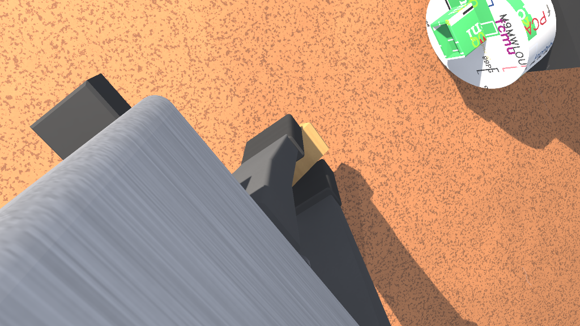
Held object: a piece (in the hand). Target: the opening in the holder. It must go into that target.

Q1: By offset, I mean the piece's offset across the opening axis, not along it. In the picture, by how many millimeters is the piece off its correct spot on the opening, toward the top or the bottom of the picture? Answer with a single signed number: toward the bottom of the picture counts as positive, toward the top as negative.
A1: -2.4 mm
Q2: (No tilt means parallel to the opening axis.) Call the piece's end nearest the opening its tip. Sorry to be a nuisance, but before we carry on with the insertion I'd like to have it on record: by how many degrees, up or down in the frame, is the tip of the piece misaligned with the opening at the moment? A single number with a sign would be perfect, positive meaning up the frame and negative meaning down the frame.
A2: +6°
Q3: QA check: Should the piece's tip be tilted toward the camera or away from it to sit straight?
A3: The tip should be tilted 7° toward the camera.
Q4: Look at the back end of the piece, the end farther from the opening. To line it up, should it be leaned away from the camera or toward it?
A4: Away
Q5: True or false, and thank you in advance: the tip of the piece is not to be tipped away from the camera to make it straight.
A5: True
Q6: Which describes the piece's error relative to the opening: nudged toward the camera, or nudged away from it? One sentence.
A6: It's nudged away from the camera.
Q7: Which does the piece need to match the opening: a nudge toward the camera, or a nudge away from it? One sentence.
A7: It needs a nudge toward the camera.
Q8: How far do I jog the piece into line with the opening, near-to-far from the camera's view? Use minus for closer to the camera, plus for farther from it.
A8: -3.4 mm
